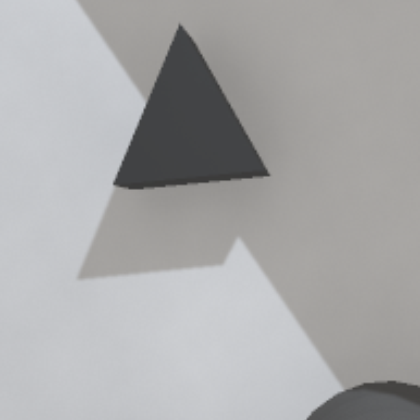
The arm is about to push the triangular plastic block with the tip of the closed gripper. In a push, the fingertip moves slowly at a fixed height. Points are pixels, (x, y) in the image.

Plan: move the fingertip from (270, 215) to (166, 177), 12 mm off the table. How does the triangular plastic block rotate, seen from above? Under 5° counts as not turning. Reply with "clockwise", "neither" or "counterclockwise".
clockwise
